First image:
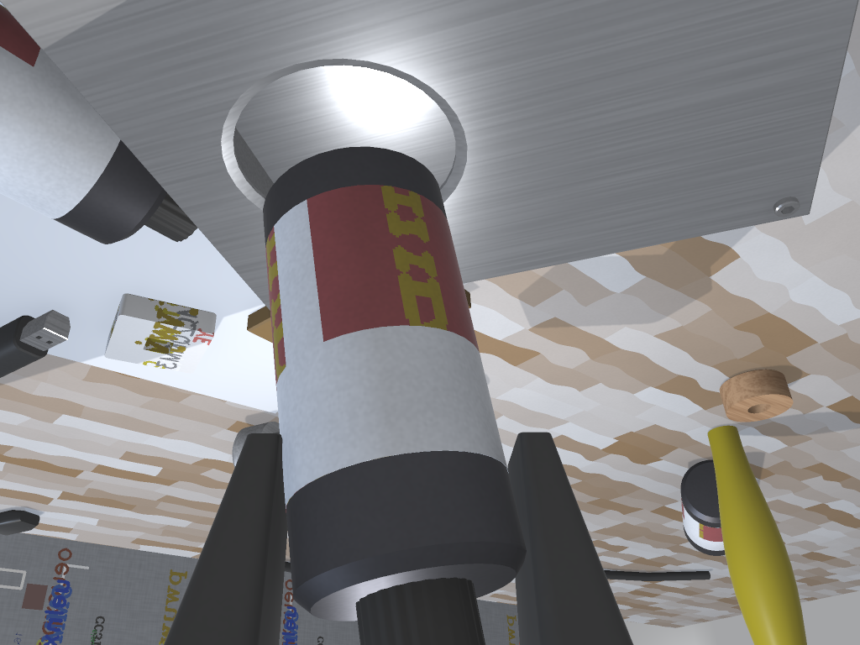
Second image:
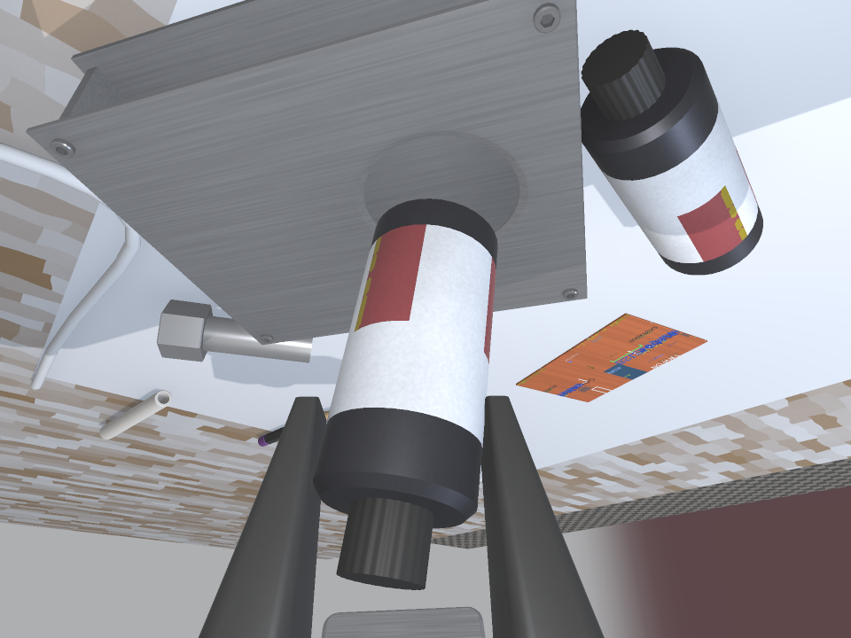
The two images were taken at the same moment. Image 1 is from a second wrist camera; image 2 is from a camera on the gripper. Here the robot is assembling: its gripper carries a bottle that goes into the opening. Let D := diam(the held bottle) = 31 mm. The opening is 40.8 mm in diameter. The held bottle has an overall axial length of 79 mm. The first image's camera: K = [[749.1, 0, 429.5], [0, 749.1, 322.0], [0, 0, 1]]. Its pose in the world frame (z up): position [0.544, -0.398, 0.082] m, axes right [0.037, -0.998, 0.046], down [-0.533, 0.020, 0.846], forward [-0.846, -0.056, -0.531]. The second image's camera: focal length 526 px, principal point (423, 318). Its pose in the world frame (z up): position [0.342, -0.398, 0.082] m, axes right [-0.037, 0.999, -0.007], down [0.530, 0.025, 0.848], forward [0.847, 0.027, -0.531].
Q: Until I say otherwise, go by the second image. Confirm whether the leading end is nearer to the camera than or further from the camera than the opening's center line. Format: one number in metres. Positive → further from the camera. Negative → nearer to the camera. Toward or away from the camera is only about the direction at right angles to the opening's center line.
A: 0.0011
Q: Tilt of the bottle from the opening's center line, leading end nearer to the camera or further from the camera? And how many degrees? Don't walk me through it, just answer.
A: Further, 1°
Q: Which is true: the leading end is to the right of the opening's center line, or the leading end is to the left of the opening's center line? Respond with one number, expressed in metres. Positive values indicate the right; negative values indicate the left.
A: -0.0014
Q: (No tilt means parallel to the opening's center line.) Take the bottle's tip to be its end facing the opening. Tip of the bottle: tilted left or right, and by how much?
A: Right by 7°
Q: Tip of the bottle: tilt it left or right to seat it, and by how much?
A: Left by 7°
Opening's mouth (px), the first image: (346, 159)
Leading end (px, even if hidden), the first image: (352, 202)
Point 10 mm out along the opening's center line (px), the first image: (345, 200)
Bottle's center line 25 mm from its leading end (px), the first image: (371, 323)
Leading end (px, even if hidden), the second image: (436, 238)
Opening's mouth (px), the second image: (441, 201)
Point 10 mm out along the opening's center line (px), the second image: (441, 230)
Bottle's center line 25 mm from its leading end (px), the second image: (423, 320)
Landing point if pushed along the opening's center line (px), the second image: (436, 204)
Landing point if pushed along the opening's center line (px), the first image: (353, 154)
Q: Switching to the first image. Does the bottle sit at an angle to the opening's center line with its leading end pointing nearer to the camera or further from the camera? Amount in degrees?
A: 0°
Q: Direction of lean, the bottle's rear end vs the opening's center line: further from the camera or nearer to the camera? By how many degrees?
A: 0°
